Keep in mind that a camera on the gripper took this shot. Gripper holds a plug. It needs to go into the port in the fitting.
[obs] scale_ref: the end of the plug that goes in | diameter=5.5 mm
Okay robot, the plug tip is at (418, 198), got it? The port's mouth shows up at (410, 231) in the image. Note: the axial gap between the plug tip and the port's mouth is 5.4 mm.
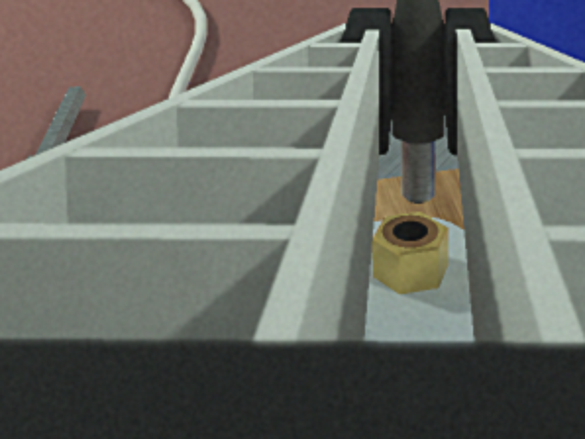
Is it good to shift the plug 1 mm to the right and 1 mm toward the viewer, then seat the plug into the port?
No. That move goes the wrong way. Swing the plug's back end 8 deg toward the viewer, pivoting on its tip. Shift the plug 1 mm to the left and 1 mm toward the viewer. Then guide it straight in.
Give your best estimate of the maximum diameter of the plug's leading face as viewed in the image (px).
23
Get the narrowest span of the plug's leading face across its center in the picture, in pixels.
10
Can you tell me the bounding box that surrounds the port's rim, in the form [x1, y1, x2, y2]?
[392, 221, 428, 241]
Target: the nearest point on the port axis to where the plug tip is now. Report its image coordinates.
(409, 201)
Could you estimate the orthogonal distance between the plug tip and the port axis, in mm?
2
